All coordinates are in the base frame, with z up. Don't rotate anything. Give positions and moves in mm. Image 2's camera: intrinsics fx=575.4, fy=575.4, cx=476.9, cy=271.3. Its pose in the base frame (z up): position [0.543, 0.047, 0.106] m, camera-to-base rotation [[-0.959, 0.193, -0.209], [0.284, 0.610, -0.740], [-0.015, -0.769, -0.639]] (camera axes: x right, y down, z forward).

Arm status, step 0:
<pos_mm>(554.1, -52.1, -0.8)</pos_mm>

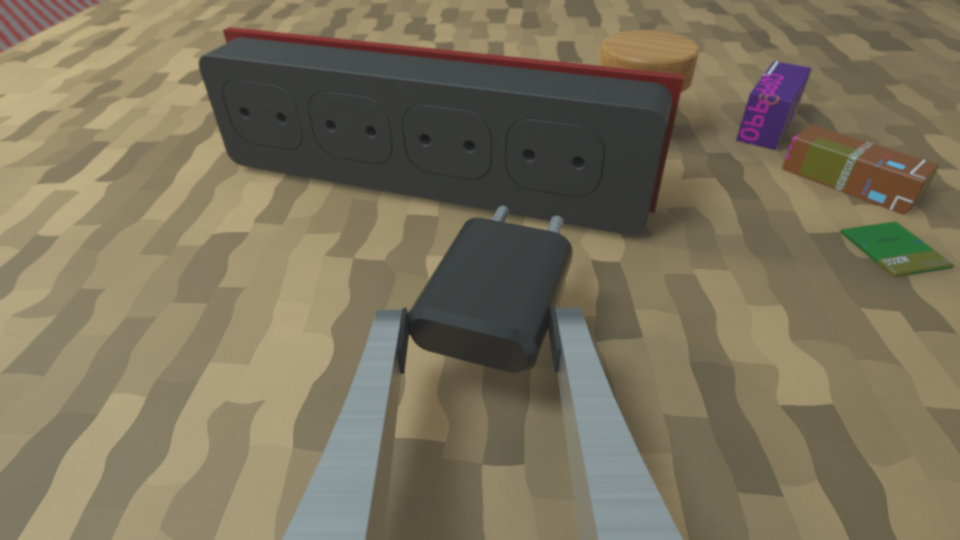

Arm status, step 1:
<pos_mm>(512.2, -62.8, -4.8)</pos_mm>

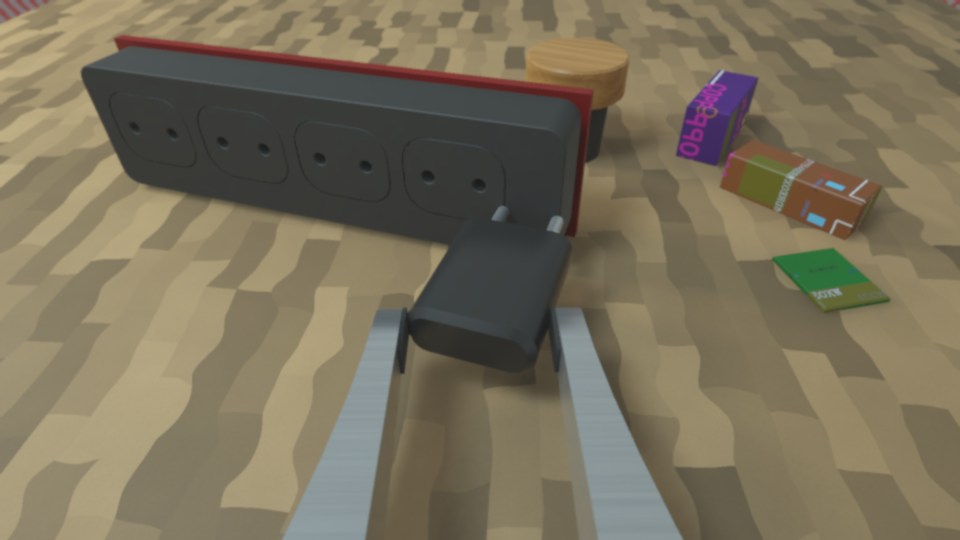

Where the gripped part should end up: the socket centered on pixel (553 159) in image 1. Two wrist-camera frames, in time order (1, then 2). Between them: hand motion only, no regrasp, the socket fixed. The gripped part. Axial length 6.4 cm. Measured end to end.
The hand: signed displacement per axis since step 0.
(-41.9, -10.7, -4.0)
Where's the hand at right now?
(512.2, -62.8, -4.8)
